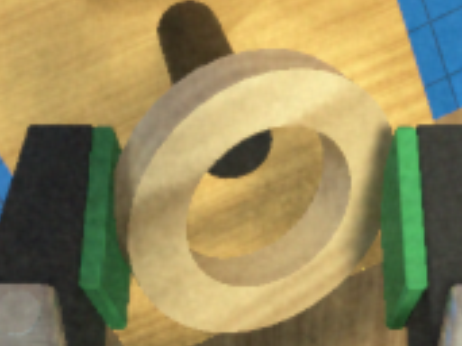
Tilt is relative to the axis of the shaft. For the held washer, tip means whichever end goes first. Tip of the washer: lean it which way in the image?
Right

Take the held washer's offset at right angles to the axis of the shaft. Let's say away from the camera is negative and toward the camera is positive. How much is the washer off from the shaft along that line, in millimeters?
-2.7 mm

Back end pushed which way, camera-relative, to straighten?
Toward the camera.

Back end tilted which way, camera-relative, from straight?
Away from the camera.
